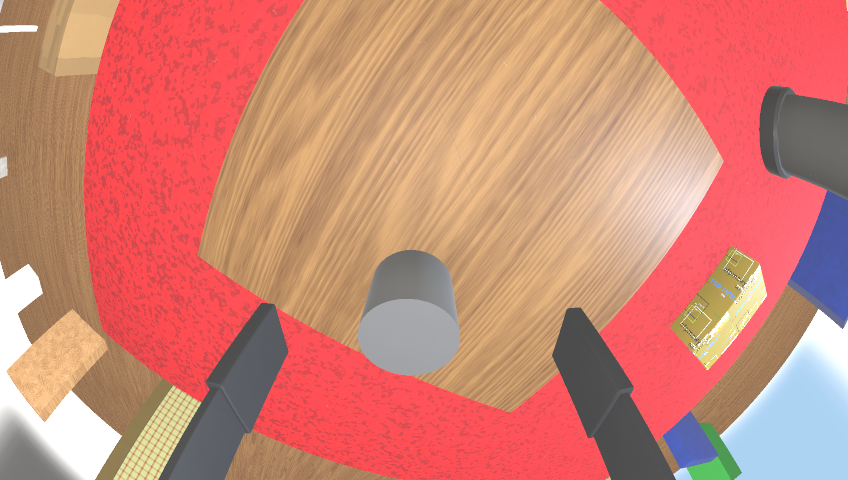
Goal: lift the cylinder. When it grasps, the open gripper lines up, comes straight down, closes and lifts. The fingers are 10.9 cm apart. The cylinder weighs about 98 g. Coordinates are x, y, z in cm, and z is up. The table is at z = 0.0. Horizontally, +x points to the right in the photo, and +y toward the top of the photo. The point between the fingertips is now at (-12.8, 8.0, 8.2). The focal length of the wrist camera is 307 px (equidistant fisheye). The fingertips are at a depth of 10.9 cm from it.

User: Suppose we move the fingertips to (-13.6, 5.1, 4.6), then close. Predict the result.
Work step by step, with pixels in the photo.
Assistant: Open fingertips: (305, 329) and (508, 334)
Their height above the table: 4.6 cm
Way in: clear.
The fingers overlap it by 0.7 cm from their tips.
Width at the pads: 5.1 cm
Once gripped, the pads press on it head-on.
Weight: about 98 g
Center of mass: (410, 310), 0.2 cm horizontally from the middle of where it's gripped
The pads can hold that.
Answer: It's held firmly, and lifts cleanly.

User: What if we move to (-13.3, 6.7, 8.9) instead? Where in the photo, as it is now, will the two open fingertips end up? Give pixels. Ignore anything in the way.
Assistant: (274, 362) and (544, 369)

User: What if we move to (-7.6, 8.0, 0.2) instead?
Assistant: (417, 247) and (583, 249)

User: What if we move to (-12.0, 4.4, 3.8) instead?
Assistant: (338, 331) and (530, 332)

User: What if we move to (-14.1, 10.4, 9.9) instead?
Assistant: (216, 298) and (556, 309)
